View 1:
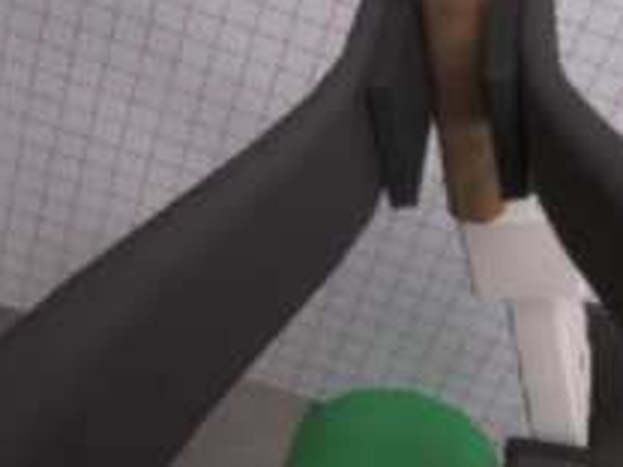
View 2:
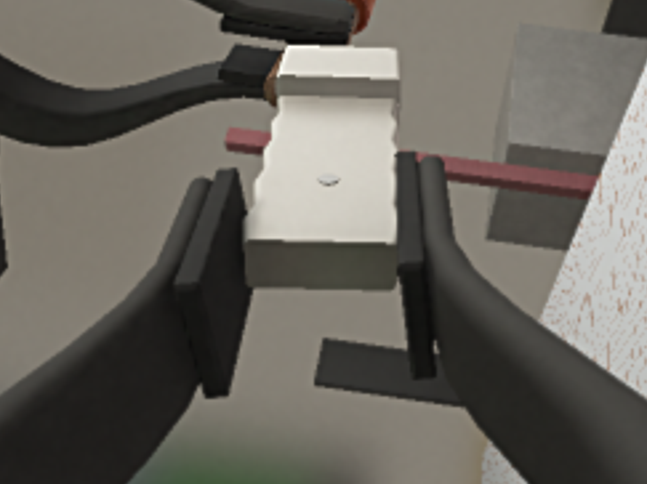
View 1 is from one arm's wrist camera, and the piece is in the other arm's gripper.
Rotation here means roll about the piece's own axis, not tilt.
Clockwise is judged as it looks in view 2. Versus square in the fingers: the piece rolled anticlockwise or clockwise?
Clockwise
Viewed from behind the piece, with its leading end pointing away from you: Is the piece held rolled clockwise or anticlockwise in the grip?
Clockwise
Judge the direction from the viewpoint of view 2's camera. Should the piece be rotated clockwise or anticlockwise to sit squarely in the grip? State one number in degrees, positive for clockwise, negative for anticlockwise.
-8
